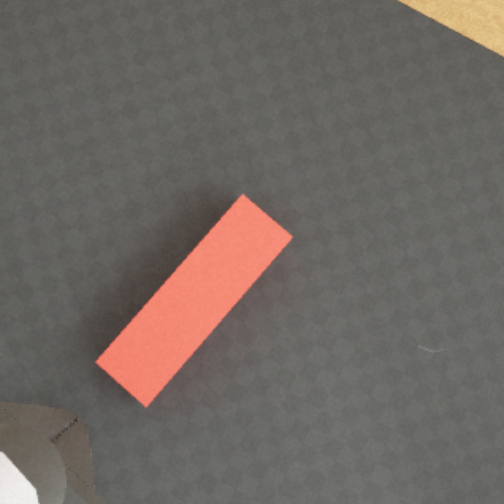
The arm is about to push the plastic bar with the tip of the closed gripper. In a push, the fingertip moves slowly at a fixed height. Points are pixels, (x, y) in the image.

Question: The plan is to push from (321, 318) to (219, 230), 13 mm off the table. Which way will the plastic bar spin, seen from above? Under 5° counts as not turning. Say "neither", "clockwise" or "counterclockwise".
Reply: counterclockwise
